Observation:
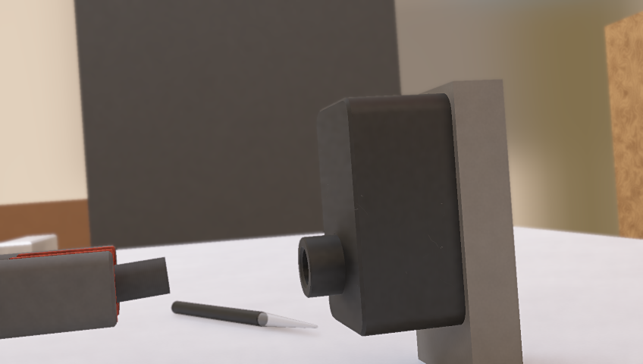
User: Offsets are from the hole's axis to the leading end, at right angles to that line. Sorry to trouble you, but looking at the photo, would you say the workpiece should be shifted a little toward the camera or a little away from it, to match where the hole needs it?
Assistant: away
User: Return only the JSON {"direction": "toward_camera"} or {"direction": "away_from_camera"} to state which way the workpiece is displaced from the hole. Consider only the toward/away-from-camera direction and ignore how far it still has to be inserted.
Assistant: {"direction": "toward_camera"}
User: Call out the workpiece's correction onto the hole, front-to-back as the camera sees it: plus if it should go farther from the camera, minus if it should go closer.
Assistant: +3 mm
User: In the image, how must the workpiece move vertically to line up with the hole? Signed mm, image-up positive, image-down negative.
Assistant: -1 mm
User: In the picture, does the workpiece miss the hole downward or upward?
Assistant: It misses upward in the picture.
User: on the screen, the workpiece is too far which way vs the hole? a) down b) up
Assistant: b
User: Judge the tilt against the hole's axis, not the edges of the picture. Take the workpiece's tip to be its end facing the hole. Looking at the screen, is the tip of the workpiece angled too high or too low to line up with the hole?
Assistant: Too high
